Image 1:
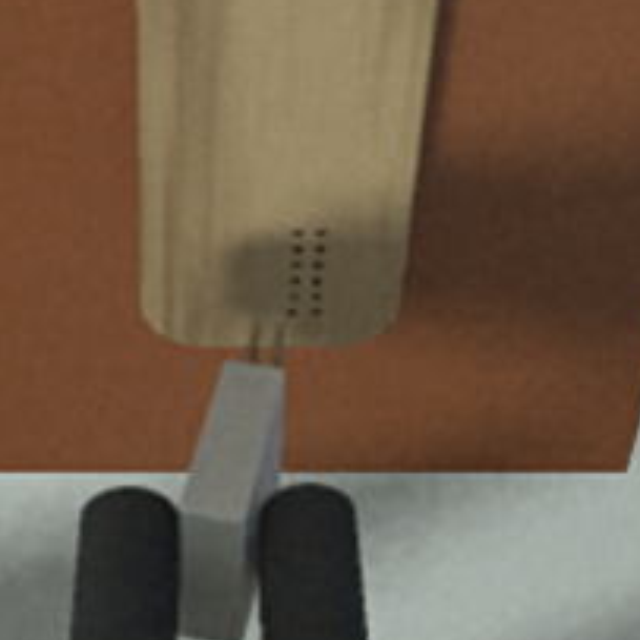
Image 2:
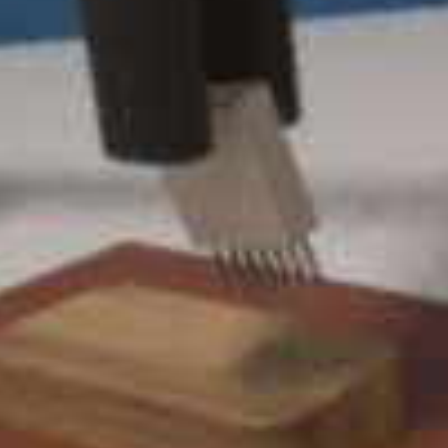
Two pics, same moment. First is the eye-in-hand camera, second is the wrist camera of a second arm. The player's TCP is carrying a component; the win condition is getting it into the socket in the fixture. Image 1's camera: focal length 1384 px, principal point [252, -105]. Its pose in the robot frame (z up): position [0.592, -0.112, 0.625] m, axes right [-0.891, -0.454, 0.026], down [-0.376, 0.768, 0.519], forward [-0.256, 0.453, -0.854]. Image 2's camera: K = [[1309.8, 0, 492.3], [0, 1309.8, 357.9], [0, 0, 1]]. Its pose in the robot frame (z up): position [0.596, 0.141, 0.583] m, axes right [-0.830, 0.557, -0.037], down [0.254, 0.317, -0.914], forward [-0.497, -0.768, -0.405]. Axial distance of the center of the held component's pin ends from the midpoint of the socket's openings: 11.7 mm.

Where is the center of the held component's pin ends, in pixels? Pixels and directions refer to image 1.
[267, 373]

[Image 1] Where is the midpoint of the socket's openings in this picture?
[307, 274]

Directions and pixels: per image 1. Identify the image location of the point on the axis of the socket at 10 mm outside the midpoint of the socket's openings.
[312, 344]

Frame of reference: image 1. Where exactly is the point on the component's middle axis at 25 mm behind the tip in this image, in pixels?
[215, 563]

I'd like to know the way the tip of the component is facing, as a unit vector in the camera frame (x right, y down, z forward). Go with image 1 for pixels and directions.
[0.20, -0.39, 0.90]

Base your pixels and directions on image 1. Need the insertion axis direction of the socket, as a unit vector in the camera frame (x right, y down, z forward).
[-0.03, -0.52, 0.85]

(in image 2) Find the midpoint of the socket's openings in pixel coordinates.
[294, 355]

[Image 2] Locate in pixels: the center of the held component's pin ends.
[277, 289]

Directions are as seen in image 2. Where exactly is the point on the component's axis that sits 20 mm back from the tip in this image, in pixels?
[219, 149]

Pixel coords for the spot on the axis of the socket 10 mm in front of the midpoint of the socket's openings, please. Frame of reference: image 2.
[287, 286]

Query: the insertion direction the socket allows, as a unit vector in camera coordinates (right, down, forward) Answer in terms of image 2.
[0.04, 0.91, 0.40]

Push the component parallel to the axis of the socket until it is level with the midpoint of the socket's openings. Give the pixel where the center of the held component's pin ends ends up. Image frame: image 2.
[287, 372]

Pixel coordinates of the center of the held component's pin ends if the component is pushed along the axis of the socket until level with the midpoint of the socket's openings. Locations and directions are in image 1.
[264, 290]

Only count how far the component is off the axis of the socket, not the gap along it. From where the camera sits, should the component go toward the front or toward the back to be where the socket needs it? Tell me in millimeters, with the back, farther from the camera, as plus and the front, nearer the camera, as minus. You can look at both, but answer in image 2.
+5.4 mm

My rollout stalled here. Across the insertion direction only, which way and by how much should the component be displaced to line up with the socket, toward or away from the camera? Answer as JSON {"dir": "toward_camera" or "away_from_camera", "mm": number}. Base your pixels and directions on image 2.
{"dir": "away_from_camera", "mm": 5.4}

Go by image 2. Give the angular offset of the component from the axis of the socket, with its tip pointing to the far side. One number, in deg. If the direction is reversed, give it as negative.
5.1

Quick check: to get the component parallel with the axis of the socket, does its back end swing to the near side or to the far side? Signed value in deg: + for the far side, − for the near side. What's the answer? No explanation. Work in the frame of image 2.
5.1

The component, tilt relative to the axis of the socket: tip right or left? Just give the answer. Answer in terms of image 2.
right

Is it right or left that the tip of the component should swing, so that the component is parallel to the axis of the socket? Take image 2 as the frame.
left

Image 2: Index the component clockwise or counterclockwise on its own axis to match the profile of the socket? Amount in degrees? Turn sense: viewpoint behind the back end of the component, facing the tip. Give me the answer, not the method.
clockwise, 1.4°

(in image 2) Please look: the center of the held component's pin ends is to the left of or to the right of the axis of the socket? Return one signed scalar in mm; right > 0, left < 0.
-1.2

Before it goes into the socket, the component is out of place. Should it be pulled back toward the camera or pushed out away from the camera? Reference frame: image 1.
Pulled back
